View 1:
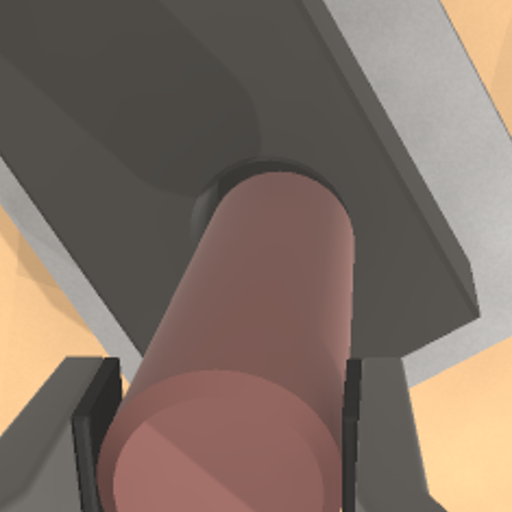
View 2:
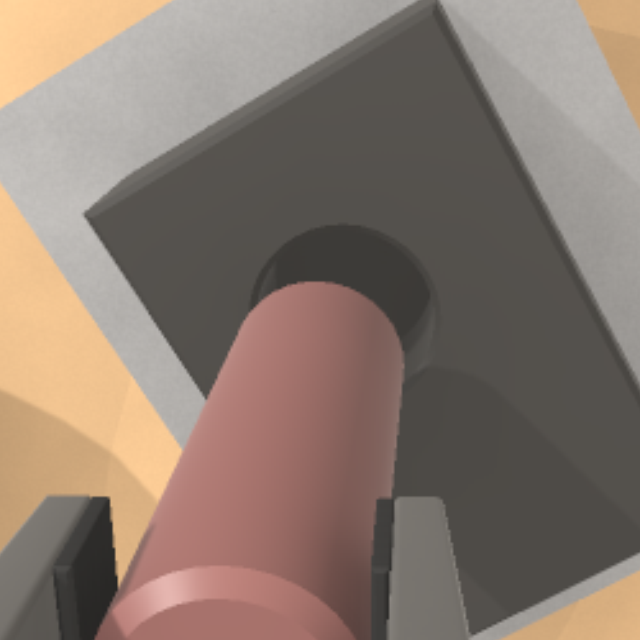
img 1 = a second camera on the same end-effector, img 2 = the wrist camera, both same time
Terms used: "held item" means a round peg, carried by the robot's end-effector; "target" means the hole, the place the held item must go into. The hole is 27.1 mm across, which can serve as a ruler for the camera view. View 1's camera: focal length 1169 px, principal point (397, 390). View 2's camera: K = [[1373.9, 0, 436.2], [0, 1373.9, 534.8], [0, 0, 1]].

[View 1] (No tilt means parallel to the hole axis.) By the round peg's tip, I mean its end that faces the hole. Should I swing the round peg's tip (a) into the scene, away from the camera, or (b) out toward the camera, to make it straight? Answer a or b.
b
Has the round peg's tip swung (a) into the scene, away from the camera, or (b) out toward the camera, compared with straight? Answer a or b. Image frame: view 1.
a
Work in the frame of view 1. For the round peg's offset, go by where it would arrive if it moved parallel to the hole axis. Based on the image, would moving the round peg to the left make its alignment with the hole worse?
No
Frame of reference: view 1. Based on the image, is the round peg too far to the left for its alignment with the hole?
No
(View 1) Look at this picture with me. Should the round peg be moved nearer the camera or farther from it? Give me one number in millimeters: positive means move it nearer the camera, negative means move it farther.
-3.6 mm
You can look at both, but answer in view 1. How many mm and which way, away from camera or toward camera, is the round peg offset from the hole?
3.6 mm toward the camera.
